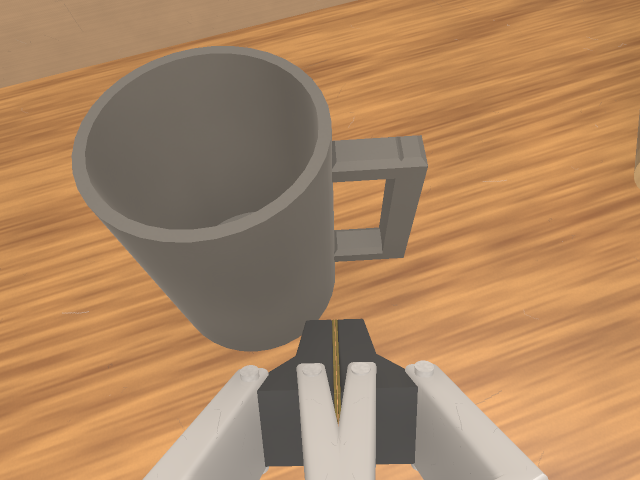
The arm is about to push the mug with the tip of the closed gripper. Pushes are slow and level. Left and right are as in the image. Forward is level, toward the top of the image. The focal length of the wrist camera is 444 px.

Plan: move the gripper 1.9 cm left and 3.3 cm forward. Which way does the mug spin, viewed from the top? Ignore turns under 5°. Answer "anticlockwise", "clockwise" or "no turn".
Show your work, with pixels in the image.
The push goes from (335, 352) to (280, 258).
In the image, it goes mostly up.
The center of mass is at (257, 227). Projected to the push's height, it's at (255, 222).
The push's line passes through the center of mass.
Pushing up, through the center of mass, slides it with almost no turn.
Answer: no turn

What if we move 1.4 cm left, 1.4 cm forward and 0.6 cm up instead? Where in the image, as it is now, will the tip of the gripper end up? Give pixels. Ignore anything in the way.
(289, 301)

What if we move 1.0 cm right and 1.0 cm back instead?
(369, 384)

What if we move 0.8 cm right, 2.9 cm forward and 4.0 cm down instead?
(353, 309)

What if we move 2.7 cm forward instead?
(334, 274)

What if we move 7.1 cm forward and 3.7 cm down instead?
(333, 220)

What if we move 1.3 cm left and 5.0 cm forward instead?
(296, 217)
